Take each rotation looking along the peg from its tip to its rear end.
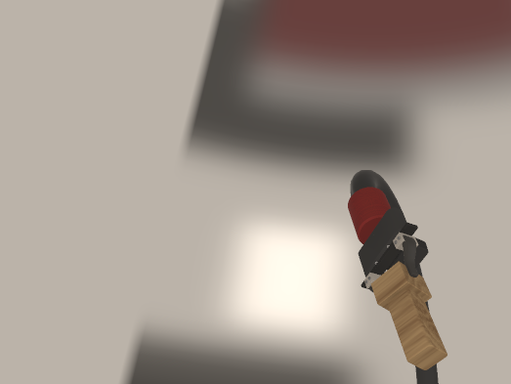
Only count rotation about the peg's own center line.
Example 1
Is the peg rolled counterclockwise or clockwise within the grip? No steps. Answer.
clockwise

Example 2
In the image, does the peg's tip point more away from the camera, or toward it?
toward

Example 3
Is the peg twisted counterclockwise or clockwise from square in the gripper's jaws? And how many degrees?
clockwise, 16°
